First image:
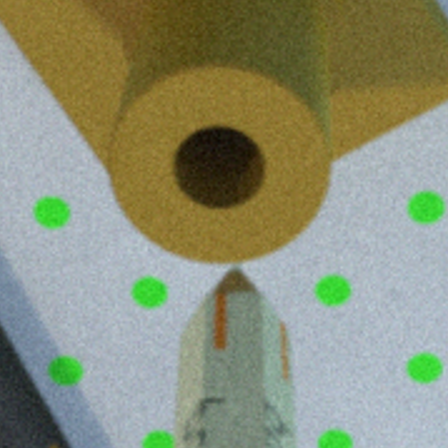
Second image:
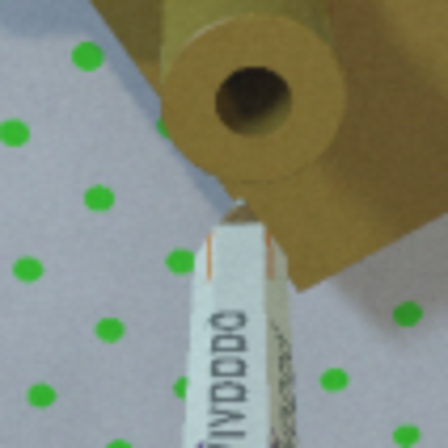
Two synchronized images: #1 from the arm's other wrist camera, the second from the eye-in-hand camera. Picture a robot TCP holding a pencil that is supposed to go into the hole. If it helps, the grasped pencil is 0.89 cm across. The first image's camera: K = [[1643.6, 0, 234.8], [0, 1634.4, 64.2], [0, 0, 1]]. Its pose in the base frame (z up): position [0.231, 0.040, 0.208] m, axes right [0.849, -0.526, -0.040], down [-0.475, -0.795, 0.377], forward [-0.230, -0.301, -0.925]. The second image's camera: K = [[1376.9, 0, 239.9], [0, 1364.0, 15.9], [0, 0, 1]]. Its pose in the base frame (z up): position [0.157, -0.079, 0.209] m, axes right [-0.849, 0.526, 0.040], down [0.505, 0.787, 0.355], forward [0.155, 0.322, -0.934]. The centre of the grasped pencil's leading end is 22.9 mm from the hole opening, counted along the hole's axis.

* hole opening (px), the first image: [219, 167]
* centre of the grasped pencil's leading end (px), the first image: [235, 269]
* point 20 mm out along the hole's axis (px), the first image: [208, 265]
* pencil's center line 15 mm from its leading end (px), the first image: [235, 362]
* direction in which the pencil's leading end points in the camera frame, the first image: [0.00, -0.37, 0.93]
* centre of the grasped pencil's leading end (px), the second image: [240, 203]
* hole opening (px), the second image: [253, 102]
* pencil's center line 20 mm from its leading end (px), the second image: [240, 311]
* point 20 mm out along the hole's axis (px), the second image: [263, 179]
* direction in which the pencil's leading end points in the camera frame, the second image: [0.00, -0.37, 0.93]
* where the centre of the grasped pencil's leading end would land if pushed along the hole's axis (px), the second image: [232, 111]
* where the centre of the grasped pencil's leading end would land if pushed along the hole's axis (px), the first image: [244, 157]
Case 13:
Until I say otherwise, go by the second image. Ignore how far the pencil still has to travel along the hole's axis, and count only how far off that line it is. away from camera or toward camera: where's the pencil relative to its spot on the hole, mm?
away from camera, 1.0 mm
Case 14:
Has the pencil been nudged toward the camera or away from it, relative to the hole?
Away from it
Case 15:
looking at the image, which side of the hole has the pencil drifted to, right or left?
left
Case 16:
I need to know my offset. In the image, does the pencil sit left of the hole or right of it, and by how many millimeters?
Left of it, 2.6 mm
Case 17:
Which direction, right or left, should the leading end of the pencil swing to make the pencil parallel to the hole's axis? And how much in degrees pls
2° left
